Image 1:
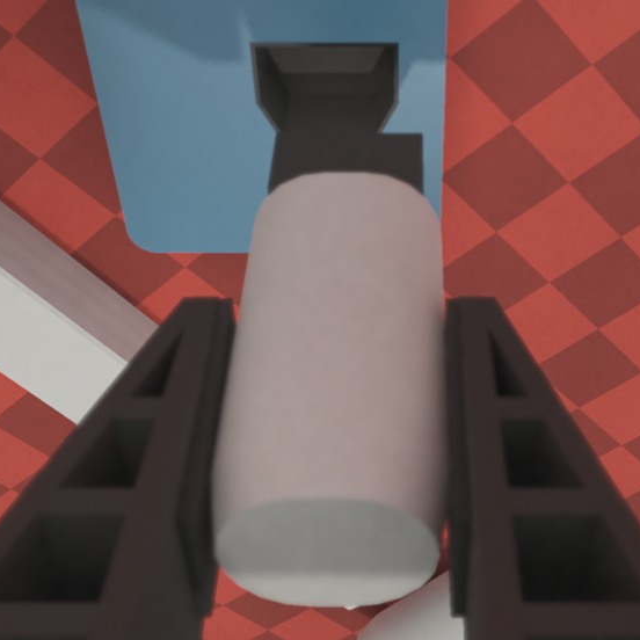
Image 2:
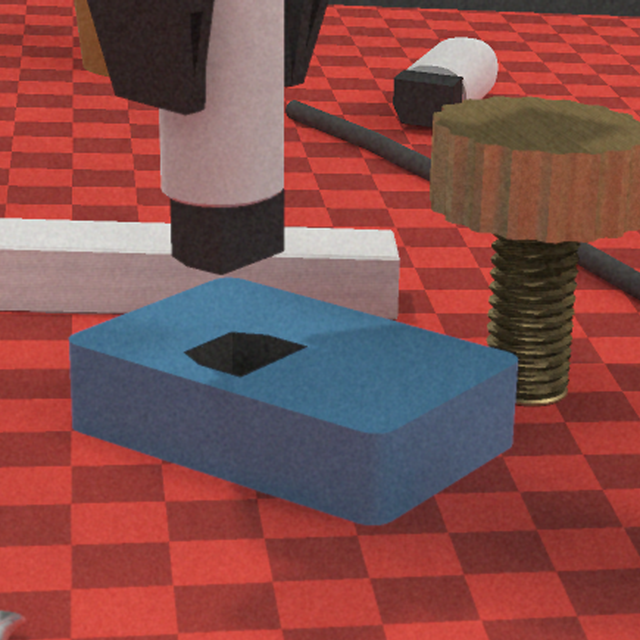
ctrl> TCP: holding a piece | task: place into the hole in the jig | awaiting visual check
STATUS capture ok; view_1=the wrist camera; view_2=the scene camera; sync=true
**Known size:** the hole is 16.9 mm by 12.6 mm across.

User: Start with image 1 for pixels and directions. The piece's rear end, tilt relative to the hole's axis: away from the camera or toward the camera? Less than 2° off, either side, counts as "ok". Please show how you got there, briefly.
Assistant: If it were straight, the piece would be seen about 35° from end-on
It's seen about 36° from end-on
Its rear end leans 36 - 35 = 1° away from the camera, so its leading end points toward the camera
So: ok
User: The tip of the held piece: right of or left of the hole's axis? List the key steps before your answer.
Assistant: Leading end at x=351, y=175, hole at x=326, y=93
Gap along the axis ≈ 17.2 mm
Pushed straight in, it lands at x=356, y=97
Its miss has a component of 29.5 px right
Scale that way ≈ 7.97 px/mm
Offset = 29.5 / 7.97 = 3.7 mm
So: Right
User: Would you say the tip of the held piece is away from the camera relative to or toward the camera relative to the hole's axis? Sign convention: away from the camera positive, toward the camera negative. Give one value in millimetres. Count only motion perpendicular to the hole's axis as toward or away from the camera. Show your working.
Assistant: Image 1: leading end at x=351, y=175, hole at x=326, y=93
Image 2: leading end at x=223, y=256, hole at x=241, y=351
Let g be the gap along the axis, d the offset away from image 1's camera, and s the offset to the right in image 1
s ≈ 3.7 mm
In image 1 it looks 8.8 mm out along the axis: 0.51 g + 0.86 d - 0.02 s = 8.8
In image 2 it looks 15.1 mm out along the axis: 0.93 g + 0.25 d - 0.26 s = 15.1
Solving: g = 17.2 mm, d = 0.1 mm
So: +0.1
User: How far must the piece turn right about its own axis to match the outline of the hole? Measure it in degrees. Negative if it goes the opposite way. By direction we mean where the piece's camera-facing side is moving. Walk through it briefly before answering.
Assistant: Across its leading end, its midline runs from x=280, y=175 to x=422, y=175
Matched to the hole, that would run from x=280, y=175 to x=422, y=175
So it's rolled about 0°
So: 0
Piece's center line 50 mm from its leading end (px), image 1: x=328, y=541
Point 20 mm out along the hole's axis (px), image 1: x=317, y=185
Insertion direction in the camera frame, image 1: [0.00, -0.68, 0.73]
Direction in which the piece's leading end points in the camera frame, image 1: [0.00, -0.69, 0.72]
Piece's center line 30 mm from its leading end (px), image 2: x=221, y=67
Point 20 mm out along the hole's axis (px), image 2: x=241, y=234
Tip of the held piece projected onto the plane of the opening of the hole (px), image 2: x=224, y=357
